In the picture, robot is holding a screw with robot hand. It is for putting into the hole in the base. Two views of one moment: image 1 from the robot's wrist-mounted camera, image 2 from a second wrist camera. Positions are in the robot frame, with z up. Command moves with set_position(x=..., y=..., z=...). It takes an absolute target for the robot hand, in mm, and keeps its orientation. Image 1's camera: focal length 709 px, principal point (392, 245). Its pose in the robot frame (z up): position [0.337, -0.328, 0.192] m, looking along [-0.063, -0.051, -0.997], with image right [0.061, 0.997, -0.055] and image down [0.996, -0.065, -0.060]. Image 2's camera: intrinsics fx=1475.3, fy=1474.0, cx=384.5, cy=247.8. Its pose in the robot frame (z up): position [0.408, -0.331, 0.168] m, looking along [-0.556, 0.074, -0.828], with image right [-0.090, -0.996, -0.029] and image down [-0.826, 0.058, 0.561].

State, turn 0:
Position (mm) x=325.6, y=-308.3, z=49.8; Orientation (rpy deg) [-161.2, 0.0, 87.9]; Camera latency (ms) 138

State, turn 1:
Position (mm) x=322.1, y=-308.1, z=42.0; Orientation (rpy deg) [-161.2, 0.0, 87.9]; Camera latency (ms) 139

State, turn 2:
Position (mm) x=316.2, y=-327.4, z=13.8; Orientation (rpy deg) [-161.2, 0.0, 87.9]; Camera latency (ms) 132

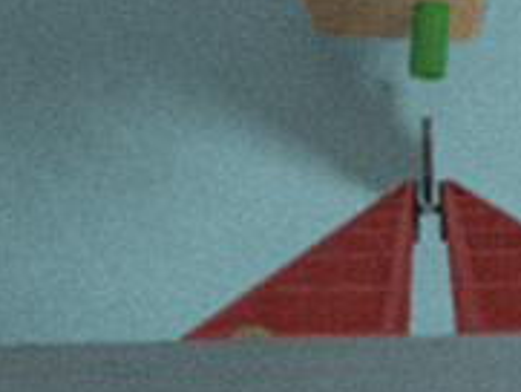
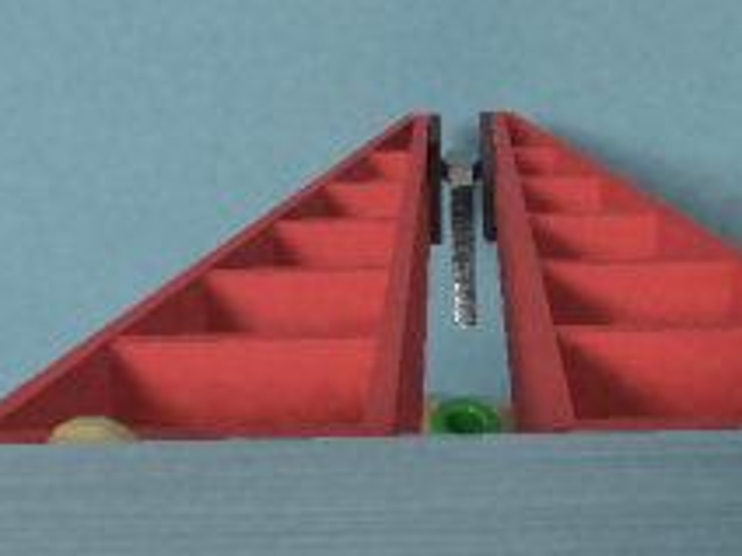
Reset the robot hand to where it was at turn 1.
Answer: set_position(x=322.1, y=-308.1, z=42.0)
